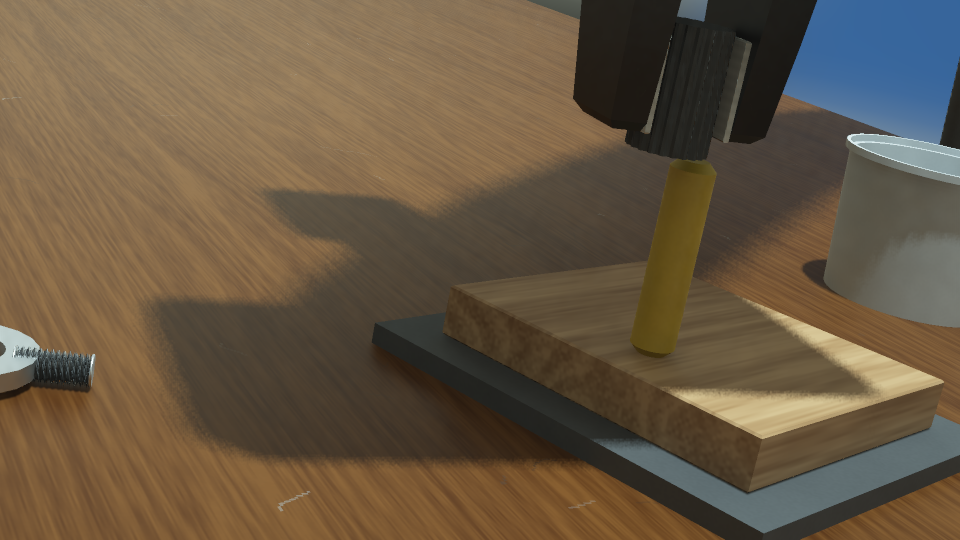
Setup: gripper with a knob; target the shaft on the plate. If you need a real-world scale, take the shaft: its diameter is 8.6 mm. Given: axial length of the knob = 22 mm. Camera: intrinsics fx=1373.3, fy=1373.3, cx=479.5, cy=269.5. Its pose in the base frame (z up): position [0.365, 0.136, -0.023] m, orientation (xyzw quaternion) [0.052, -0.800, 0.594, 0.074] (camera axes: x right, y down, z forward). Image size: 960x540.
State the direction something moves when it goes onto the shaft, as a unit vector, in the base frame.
[0.00, 0.00, -1.00]
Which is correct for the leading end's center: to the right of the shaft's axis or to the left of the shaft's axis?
left
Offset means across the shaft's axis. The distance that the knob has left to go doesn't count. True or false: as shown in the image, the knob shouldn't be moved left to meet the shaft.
True
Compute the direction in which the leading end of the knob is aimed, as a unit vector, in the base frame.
[0.00, 0.00, -1.00]
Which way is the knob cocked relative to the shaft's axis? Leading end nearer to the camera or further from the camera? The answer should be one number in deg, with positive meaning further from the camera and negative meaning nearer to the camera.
0
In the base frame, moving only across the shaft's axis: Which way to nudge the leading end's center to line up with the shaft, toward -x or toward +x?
-x
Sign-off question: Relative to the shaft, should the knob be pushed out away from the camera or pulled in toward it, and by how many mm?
Out away from the camera, 9.0 mm
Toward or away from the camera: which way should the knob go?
Away from the camera
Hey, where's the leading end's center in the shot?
(665, 149)
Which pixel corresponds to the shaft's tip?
(695, 160)
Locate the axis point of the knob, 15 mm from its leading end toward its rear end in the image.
(684, 65)
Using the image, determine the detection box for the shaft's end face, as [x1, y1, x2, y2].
[680, 156, 710, 164]
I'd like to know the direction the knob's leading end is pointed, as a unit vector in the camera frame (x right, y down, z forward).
[-0.18, 0.94, 0.28]
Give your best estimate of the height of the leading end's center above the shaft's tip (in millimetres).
2.4
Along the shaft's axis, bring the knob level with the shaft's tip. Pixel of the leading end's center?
(662, 162)
